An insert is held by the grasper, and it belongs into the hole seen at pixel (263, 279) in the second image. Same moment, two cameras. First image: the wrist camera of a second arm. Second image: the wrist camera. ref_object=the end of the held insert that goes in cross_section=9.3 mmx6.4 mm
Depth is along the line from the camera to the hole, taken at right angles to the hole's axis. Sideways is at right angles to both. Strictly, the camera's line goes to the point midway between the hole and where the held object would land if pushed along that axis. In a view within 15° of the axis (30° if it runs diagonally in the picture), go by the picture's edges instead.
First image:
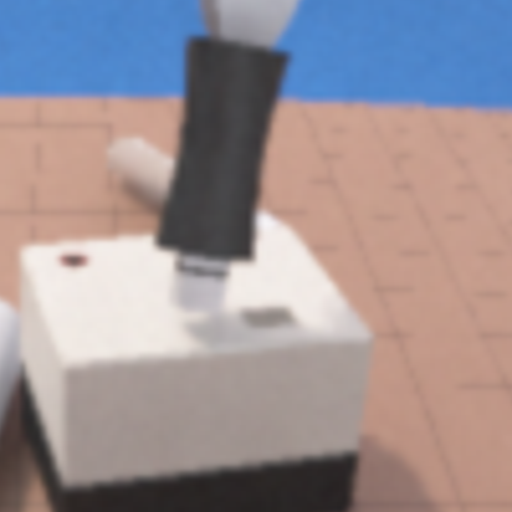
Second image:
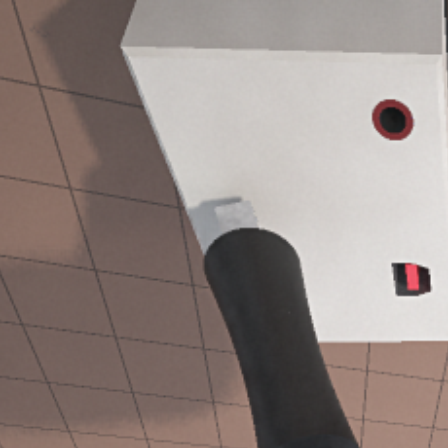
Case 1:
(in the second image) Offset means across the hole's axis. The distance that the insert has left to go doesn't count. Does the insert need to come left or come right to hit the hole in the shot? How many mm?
Right, 6.1 mm
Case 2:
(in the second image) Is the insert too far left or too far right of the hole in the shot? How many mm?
Left, 6.1 mm
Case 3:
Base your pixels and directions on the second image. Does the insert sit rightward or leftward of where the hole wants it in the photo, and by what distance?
Leftward, 6.1 mm
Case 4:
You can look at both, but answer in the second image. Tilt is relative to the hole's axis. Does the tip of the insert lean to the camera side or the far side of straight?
It leans to the camera side, by 5°.
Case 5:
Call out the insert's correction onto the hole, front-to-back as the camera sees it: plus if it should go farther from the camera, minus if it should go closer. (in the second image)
+14.7 mm
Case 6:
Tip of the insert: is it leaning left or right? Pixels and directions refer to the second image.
Left.
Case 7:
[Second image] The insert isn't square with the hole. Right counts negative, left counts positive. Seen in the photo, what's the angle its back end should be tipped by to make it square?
20°
